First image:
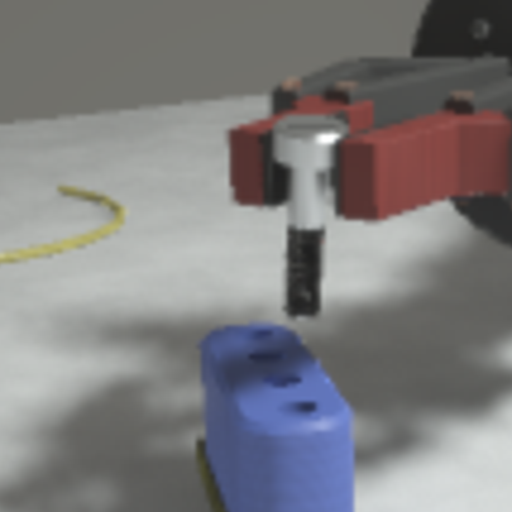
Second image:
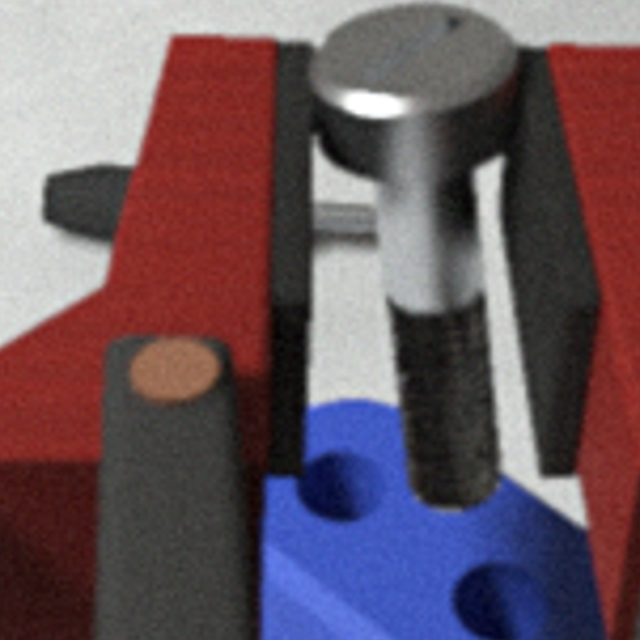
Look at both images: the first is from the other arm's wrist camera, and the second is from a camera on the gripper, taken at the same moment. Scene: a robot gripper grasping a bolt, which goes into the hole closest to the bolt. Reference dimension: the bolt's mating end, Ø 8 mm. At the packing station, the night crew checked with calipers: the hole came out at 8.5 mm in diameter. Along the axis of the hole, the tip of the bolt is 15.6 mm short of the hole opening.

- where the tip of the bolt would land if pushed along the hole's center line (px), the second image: [438, 608]
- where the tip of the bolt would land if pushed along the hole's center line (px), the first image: [304, 383]
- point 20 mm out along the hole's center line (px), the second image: [525, 436]
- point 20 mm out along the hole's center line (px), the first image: [278, 290]
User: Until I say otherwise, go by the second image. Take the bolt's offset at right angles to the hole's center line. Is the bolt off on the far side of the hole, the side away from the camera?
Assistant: No
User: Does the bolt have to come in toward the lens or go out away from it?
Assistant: out
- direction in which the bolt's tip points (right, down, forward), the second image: [0.08, 0.90, 0.44]
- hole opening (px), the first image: [282, 380]
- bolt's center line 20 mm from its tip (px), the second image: [434, 282]
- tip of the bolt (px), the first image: [301, 313]
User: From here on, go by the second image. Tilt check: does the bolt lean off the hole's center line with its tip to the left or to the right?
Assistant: right
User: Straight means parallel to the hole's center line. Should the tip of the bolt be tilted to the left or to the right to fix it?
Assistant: The tip should be tilted to the left.
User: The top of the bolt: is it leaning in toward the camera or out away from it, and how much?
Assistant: Out away from the camera, 2.5 degrees
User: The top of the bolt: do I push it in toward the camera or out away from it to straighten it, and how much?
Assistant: In toward the camera, 2.5 degrees
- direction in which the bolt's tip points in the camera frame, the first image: [-0.07, 0.86, 0.50]
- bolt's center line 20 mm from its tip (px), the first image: [306, 223]
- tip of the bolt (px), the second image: [455, 479]
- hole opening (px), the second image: [500, 602]
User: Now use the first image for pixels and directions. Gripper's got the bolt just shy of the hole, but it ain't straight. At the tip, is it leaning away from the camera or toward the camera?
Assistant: Away
